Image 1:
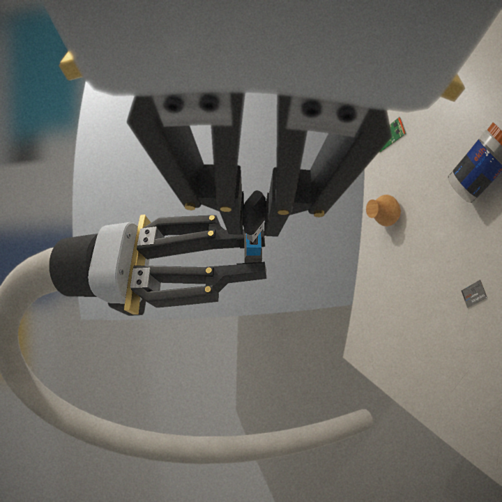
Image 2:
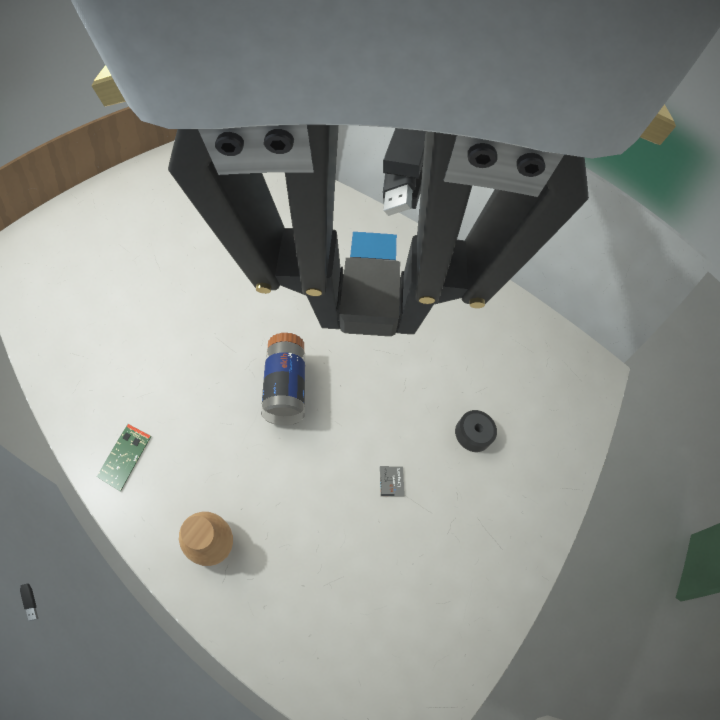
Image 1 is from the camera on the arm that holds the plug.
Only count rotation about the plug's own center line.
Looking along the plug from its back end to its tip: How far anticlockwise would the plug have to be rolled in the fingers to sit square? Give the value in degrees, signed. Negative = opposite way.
31.7
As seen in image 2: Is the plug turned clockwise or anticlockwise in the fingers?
Anticlockwise
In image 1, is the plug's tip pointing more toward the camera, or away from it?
Away
